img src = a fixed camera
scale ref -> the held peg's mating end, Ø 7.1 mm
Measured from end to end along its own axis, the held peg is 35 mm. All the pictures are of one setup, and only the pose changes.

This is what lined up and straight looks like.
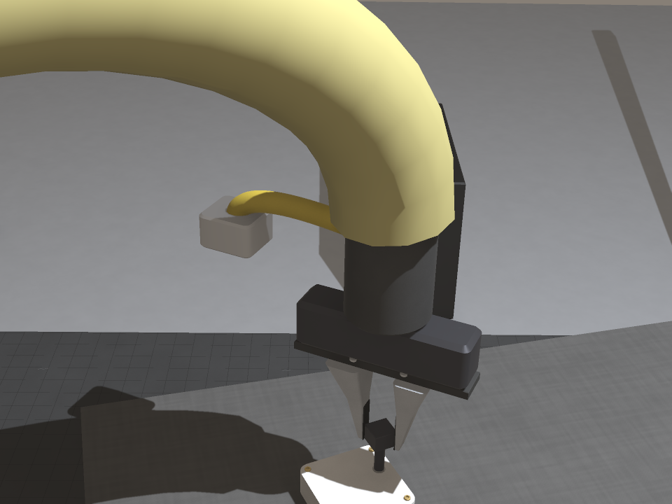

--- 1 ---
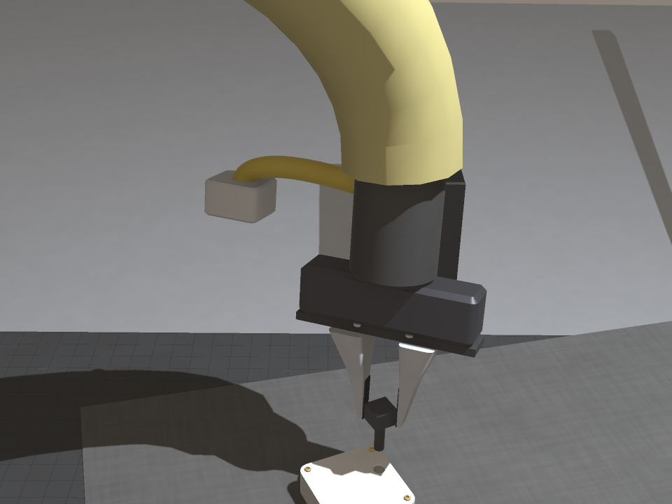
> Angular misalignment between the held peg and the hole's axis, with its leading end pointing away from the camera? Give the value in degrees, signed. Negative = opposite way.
0
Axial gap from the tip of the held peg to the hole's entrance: 20 mm

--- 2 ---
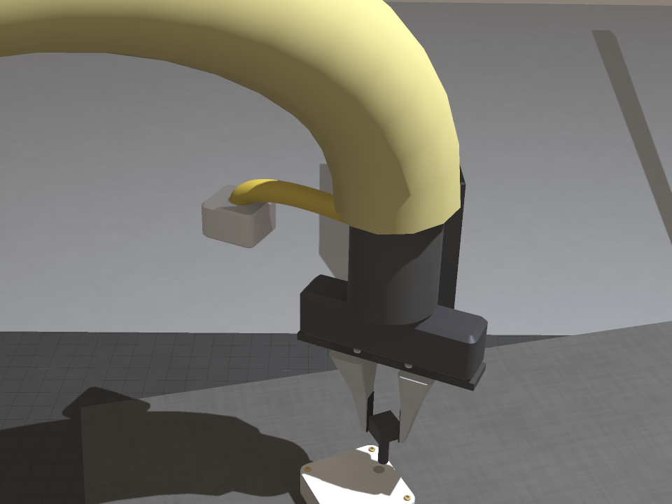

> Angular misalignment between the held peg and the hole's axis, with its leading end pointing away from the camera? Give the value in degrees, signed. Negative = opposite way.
0
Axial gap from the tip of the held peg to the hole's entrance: 10 mm

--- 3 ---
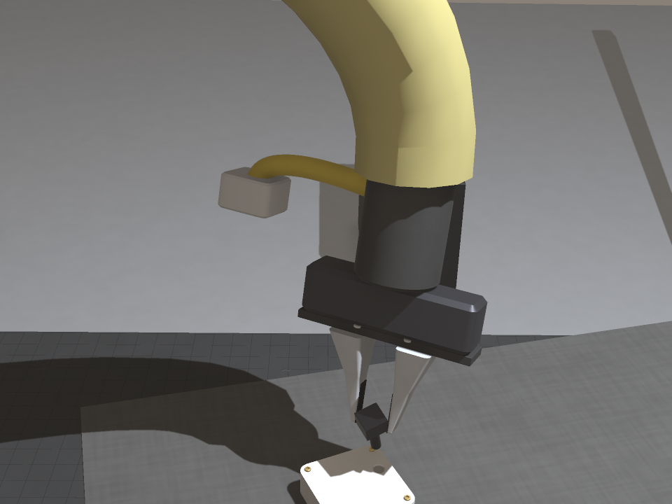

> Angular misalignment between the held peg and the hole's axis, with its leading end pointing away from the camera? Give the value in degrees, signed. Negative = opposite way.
17
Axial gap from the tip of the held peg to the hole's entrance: 16 mm

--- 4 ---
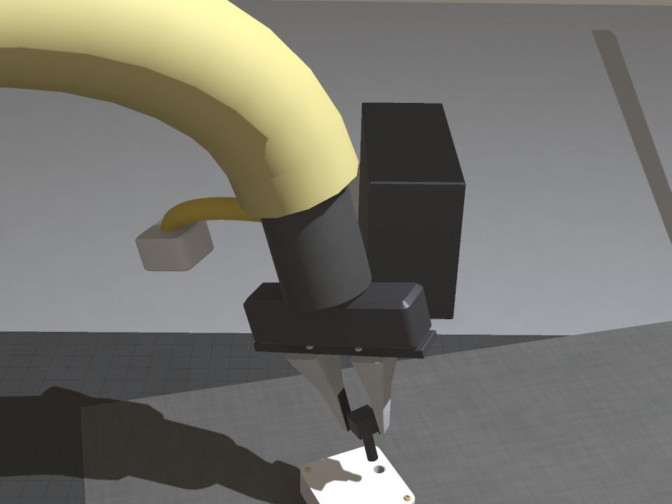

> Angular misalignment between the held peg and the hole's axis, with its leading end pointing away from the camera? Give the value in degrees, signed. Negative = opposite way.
-6
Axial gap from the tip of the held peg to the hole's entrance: 20 mm

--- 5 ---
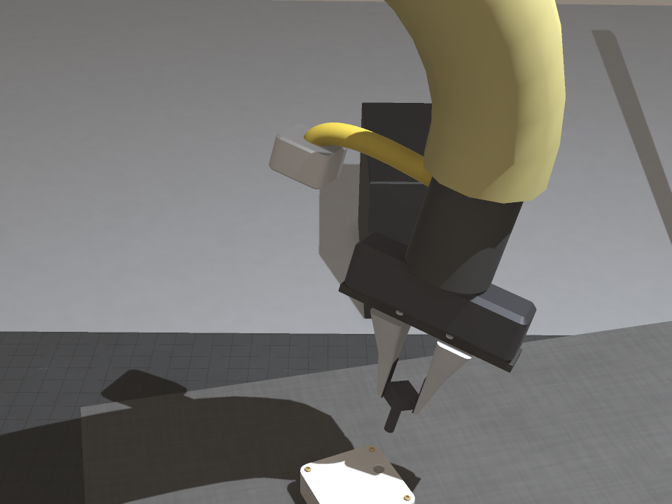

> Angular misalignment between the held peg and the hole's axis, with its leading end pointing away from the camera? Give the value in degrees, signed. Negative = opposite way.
-2
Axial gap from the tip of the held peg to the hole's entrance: 29 mm

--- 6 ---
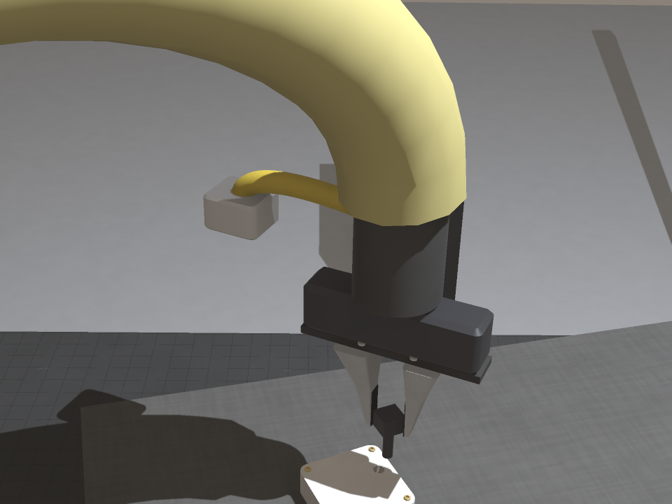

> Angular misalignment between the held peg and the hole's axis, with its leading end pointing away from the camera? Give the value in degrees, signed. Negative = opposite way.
-1
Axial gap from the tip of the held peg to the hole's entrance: 18 mm
